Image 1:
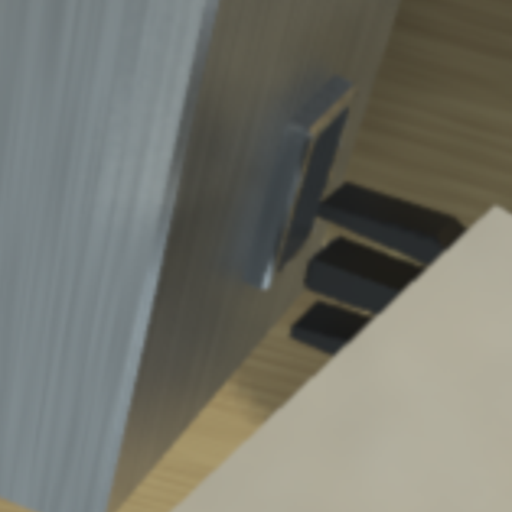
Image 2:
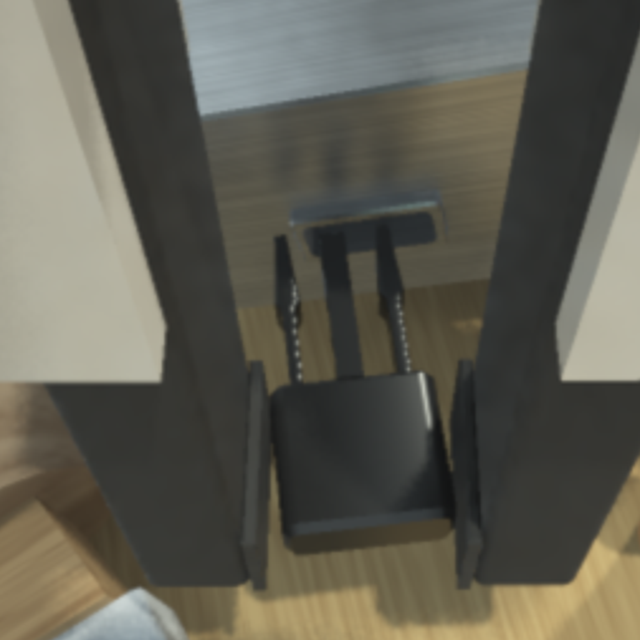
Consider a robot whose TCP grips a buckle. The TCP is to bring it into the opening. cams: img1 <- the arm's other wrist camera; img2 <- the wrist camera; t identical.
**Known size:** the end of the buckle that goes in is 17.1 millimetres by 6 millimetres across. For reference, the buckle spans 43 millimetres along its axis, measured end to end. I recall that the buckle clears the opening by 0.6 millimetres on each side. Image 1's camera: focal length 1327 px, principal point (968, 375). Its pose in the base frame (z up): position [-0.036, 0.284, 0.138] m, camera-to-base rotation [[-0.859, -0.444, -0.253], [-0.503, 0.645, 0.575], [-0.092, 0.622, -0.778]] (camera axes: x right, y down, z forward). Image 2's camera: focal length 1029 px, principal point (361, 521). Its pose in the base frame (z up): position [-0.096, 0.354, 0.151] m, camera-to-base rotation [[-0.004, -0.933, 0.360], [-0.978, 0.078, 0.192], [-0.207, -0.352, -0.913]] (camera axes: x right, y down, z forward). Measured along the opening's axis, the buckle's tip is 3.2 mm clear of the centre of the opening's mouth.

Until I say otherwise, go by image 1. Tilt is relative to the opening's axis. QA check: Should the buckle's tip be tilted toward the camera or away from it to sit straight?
The tip should be tilted 5° toward the camera.
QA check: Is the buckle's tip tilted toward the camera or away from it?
The tip is tilted 5° away from the camera.
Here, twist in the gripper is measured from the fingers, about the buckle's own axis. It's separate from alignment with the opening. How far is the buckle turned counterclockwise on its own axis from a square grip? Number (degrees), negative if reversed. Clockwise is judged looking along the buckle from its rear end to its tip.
0
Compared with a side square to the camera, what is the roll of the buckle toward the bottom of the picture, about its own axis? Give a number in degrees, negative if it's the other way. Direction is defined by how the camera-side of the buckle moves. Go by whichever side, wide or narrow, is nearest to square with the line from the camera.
31
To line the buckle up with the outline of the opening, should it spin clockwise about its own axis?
no
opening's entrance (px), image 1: (312, 191)
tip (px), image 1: (317, 259)
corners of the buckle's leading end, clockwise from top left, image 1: (319, 202), (347, 180), (315, 312), (288, 338)
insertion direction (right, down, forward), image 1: [-0.86, -0.44, -0.25]
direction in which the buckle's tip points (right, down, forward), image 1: [-0.91, -0.36, -0.19]
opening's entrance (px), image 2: (369, 235)
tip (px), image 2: (331, 244)
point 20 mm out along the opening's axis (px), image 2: (370, 360)
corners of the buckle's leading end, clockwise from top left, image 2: (273, 235), (388, 224), (387, 252), (277, 263)
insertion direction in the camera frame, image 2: [0.00, -0.93, 0.36]
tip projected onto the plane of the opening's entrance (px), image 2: (331, 224)
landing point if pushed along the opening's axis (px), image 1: (284, 244)
